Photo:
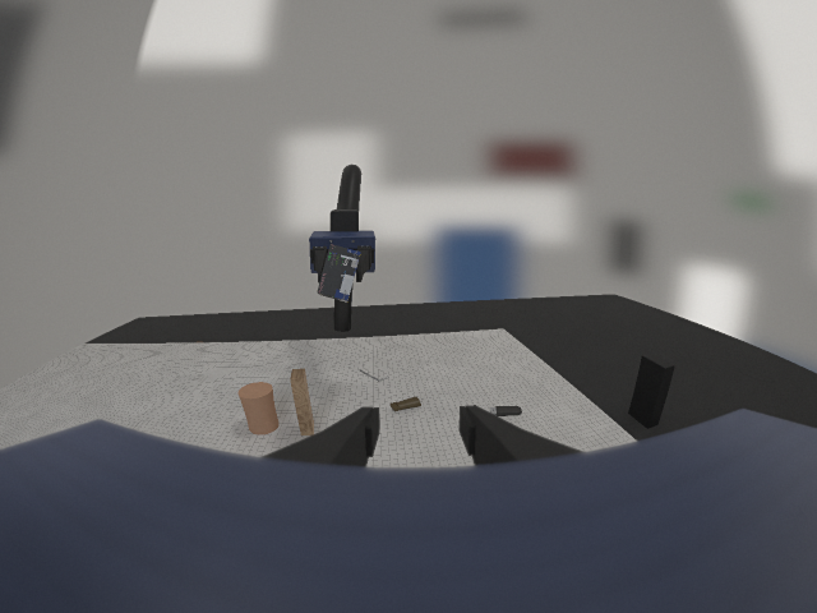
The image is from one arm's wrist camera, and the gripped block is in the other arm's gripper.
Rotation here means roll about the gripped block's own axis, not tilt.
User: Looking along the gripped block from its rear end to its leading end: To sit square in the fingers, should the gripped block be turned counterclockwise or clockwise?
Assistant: Clockwise
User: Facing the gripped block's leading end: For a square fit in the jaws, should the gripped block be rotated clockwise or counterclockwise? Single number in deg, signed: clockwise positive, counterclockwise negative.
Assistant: -15
